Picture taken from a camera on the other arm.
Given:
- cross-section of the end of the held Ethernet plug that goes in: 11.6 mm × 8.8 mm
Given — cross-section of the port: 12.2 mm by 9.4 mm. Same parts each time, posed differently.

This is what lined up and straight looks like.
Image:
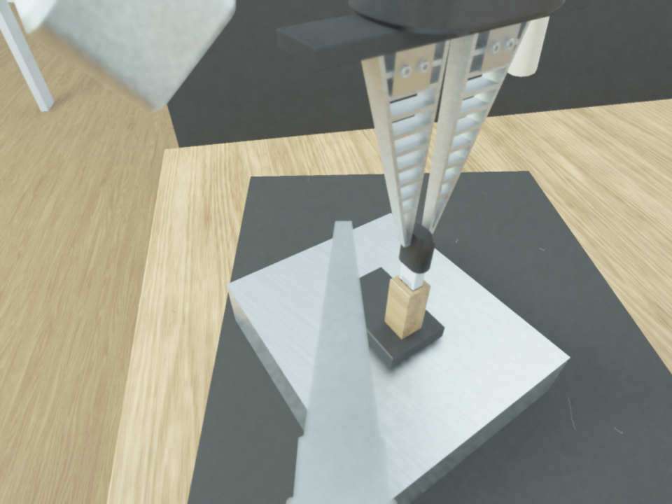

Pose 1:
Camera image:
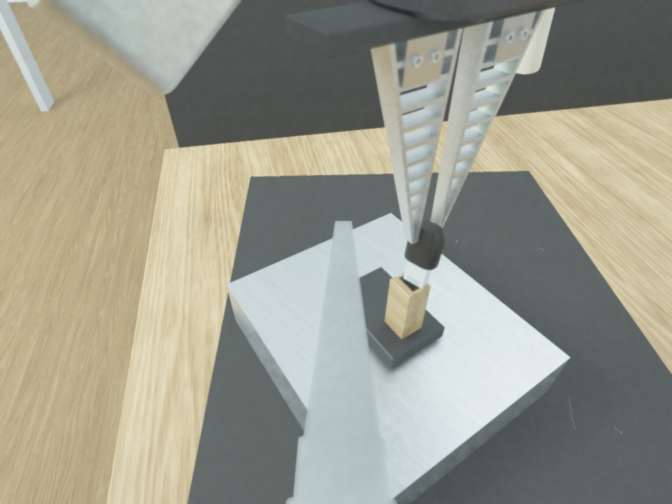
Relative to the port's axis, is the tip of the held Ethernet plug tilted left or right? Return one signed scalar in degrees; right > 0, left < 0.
-3
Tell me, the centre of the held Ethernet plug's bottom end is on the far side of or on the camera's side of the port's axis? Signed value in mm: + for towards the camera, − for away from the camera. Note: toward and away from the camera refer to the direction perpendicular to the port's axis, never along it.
2
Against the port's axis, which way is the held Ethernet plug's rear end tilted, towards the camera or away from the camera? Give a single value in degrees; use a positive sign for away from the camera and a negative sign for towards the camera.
3
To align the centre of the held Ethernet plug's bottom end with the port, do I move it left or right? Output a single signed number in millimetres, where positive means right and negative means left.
-3
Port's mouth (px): (410, 282)

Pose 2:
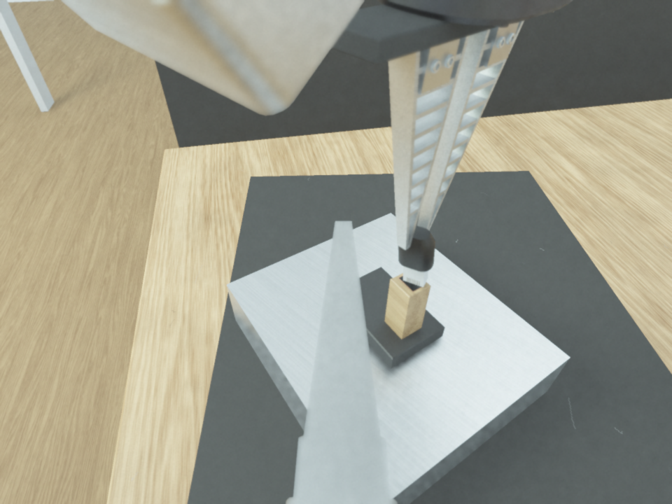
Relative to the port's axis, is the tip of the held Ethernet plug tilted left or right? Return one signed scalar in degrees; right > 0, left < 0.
6
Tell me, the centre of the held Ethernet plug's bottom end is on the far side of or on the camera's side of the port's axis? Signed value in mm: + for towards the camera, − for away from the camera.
1
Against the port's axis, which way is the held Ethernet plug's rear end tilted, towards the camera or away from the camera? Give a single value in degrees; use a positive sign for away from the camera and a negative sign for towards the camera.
-6
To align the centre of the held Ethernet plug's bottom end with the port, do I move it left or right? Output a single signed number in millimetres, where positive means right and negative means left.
-2
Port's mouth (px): (410, 282)

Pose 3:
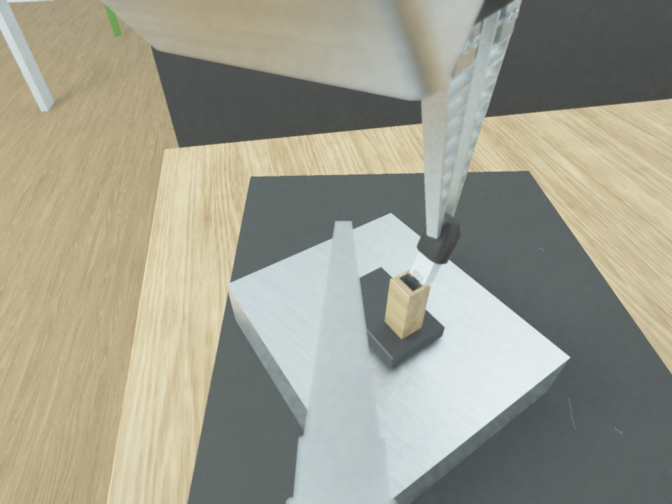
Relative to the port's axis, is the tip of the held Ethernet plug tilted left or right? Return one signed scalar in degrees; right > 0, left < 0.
-12
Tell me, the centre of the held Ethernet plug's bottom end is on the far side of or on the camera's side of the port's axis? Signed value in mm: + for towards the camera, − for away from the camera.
4
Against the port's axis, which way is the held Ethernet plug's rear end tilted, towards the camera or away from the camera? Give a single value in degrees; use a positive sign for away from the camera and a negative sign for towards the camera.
16
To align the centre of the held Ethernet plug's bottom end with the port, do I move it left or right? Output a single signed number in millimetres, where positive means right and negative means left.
-5
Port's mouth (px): (410, 282)
